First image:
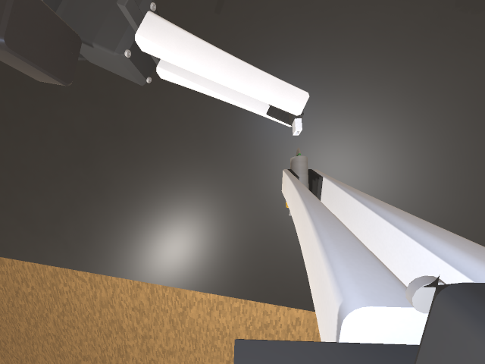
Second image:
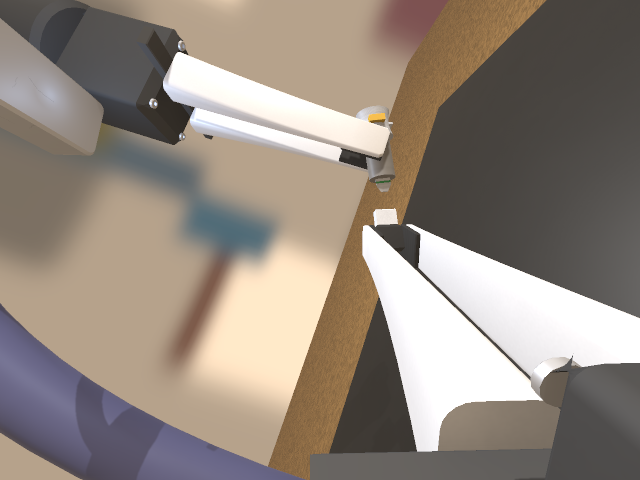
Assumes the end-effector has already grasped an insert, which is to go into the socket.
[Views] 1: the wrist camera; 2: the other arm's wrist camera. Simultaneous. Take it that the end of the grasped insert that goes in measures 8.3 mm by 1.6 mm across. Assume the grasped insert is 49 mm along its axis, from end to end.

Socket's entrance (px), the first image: (297, 133)
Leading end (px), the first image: (298, 148)
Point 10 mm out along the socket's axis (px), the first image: (298, 146)
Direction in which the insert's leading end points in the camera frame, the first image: [0.01, -0.99, 0.16]
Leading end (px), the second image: (384, 191)
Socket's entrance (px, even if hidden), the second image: (384, 210)
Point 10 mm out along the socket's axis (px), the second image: (382, 193)
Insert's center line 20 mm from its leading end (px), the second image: (379, 159)
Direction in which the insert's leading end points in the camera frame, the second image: [0.09, 0.98, -0.20]
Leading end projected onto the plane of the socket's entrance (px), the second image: (386, 210)
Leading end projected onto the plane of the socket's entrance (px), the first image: (297, 133)
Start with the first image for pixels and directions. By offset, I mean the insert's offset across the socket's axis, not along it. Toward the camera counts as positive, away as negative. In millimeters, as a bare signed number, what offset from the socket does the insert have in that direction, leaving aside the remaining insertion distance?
-1
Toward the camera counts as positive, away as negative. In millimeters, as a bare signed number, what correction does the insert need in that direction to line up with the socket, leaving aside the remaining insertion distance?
1
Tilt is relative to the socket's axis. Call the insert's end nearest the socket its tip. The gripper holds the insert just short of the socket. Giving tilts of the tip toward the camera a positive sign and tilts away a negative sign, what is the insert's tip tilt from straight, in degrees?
-2.9°
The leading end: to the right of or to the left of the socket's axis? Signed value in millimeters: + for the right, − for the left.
0
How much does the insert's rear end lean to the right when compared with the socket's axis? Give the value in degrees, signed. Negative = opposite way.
-2.1
